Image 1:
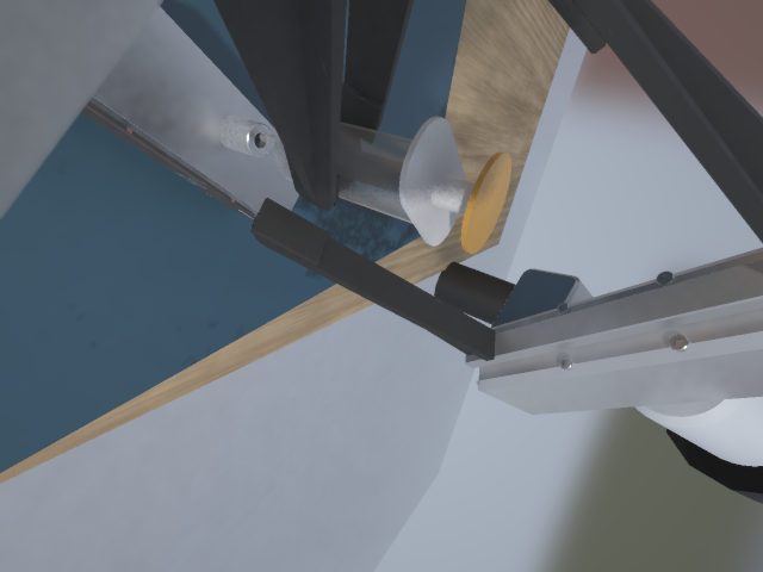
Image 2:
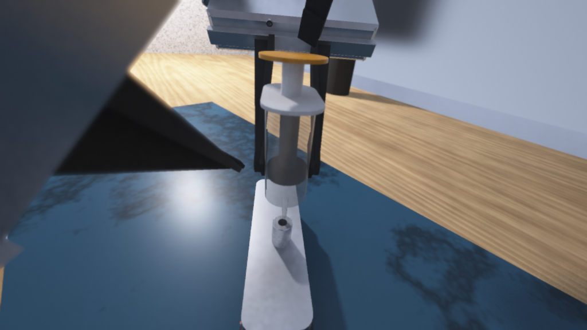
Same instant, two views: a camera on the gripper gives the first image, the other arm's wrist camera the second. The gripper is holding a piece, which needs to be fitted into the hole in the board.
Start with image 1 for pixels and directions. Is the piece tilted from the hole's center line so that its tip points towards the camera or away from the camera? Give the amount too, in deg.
0.4 deg away

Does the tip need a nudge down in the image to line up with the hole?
Yes

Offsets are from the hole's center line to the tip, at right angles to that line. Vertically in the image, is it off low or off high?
High
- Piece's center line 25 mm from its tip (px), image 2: (286, 183)
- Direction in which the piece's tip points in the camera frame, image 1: [-0.82, -0.37, 0.43]

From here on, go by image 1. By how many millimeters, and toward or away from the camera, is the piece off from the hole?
1.5 mm toward the camera.
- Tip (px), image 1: (262, 136)
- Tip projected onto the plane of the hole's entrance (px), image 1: (258, 135)
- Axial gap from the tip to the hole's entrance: 2.3 mm
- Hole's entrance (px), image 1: (260, 140)
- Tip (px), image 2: (283, 217)

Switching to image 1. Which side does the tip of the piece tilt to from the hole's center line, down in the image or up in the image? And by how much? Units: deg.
0.7 deg up

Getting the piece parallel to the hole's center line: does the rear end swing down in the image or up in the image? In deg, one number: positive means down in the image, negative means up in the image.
-0.7
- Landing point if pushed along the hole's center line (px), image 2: (283, 219)
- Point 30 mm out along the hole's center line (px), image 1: (323, 158)
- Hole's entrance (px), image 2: (282, 222)
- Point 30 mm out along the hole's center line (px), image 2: (285, 181)
